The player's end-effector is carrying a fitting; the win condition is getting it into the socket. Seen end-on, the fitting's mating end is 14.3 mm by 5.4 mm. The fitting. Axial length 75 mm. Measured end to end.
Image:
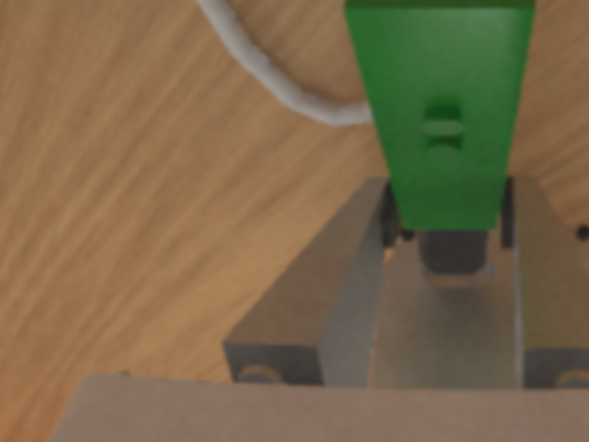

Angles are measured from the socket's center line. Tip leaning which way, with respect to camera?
Toward the camera.
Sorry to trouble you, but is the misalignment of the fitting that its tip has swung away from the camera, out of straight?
No
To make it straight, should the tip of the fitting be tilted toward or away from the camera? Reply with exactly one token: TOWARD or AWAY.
AWAY
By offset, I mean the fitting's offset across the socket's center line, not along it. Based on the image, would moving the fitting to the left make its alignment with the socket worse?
Yes
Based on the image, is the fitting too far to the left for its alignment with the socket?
Yes
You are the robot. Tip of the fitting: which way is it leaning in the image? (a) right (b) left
b
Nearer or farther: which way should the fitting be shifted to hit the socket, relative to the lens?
Farther
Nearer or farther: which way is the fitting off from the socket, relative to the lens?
Nearer
